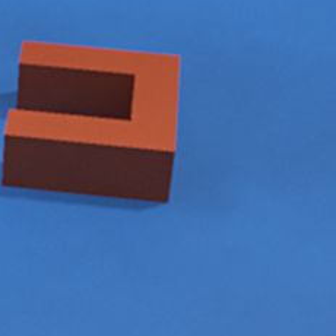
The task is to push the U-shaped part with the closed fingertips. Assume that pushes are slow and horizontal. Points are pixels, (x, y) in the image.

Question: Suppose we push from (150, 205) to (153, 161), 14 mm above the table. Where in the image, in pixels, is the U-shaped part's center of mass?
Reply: (105, 120)

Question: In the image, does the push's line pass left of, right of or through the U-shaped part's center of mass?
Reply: Right of it

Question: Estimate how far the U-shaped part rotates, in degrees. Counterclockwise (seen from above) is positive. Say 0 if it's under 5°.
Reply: 11
